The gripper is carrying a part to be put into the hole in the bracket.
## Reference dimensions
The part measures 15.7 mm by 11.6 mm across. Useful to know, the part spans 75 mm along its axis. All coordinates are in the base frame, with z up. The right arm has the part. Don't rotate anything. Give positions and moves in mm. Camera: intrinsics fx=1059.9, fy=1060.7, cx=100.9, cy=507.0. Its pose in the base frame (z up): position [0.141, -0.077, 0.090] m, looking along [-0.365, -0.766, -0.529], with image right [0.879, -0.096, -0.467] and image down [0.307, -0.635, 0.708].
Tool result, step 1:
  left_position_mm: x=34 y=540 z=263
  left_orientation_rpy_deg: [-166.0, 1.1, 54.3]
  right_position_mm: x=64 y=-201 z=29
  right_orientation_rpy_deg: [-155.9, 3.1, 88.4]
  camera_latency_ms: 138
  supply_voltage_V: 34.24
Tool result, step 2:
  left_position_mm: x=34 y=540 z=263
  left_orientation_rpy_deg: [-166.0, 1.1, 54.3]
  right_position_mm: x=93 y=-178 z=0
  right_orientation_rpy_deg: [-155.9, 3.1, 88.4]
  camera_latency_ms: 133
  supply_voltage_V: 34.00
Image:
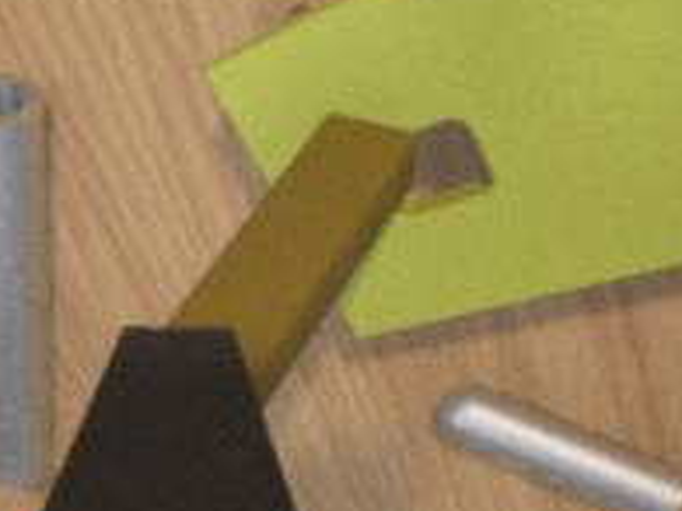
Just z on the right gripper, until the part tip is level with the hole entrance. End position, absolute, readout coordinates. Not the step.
x=93 y=-178 z=-2

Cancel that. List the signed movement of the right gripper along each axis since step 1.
x=29 y=23 z=-29
